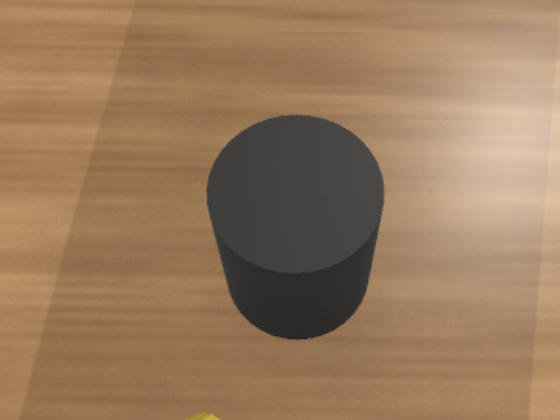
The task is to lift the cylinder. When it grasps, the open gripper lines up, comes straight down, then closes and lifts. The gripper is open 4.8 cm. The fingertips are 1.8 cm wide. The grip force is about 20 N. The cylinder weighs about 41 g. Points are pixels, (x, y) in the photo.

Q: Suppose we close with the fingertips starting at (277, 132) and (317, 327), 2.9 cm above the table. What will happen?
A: It's held firmly, and lifts cleanly.
